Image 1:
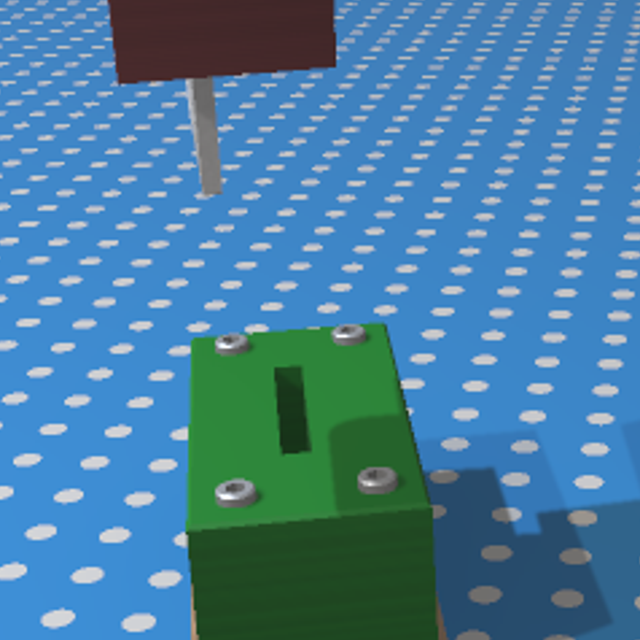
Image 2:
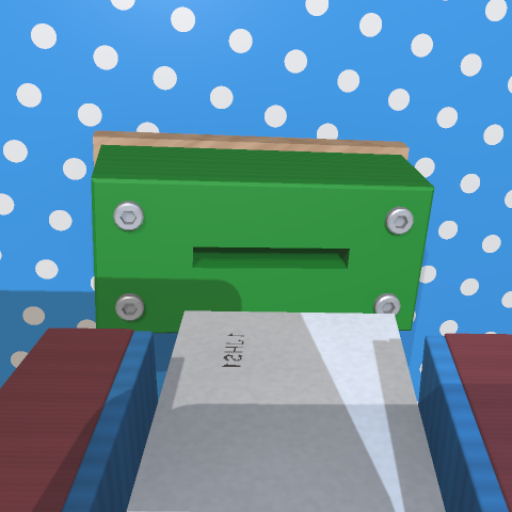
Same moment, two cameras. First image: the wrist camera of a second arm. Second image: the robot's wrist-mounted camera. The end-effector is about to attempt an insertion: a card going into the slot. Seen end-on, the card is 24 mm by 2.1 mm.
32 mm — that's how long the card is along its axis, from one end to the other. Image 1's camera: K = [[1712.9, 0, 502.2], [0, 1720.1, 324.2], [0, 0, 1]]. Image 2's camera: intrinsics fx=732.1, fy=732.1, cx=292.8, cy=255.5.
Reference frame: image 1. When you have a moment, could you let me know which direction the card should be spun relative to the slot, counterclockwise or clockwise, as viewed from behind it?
Clockwise

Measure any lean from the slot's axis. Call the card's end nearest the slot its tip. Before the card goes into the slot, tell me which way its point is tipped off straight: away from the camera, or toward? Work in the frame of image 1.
Away

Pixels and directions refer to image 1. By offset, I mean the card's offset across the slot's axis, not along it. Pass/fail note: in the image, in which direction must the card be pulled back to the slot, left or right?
Right

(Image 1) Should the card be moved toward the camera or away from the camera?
away from the camera

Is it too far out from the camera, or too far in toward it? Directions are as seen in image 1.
Too far in toward the camera, 2.9 mm.

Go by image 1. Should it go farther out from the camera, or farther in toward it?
Farther out from the camera, 2.9 mm.
